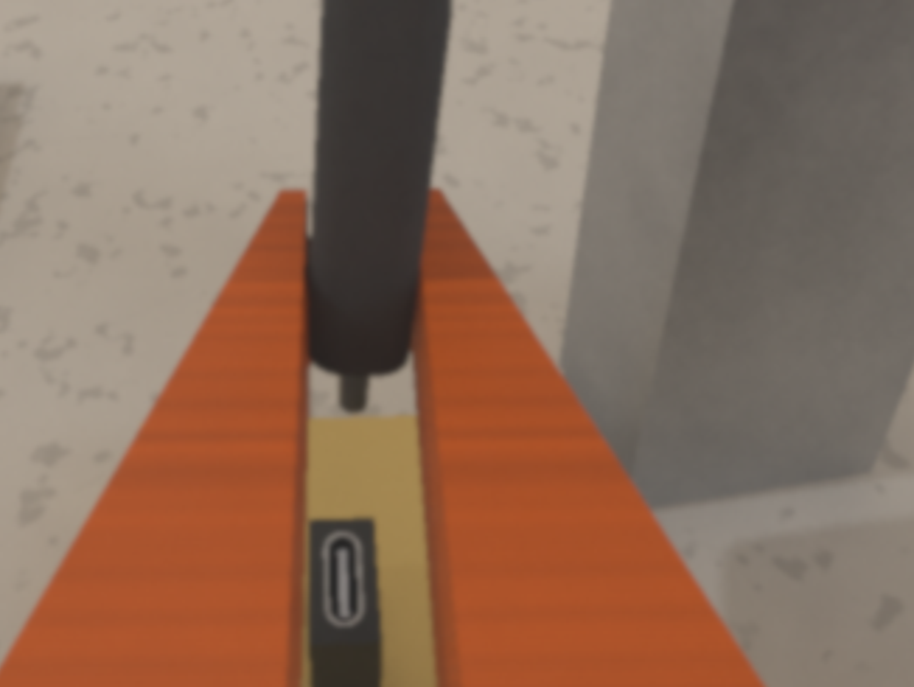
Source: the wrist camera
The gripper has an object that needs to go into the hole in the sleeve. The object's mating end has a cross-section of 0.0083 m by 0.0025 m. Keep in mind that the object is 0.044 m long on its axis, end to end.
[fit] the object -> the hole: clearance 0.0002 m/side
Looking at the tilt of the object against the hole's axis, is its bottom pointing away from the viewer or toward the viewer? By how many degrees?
Away, 1 degree
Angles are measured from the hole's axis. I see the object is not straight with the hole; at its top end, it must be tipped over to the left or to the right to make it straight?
It must be tipped to the left.
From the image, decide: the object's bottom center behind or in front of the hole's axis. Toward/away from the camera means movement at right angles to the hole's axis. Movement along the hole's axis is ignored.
Behind
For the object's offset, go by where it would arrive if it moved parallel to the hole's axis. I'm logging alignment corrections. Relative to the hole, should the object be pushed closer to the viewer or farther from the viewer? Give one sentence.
It should be pushed closer to the viewer.
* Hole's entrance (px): [343, 577]
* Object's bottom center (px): [352, 375]
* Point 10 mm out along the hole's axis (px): [342, 512]
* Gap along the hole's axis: 23.3 mm
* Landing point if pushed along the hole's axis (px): [353, 540]
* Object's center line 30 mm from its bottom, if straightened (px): [349, 82]
